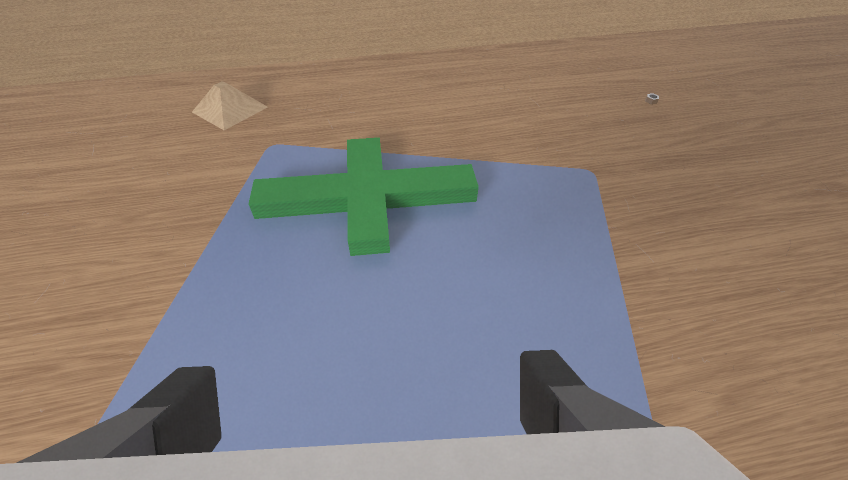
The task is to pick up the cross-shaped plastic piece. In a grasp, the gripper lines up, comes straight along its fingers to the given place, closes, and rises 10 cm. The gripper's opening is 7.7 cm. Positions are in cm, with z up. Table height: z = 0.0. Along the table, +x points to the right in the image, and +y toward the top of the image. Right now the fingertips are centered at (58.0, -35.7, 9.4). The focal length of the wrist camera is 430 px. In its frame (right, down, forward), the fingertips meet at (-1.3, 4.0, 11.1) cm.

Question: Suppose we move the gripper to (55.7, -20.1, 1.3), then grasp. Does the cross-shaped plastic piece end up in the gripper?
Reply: Yes.
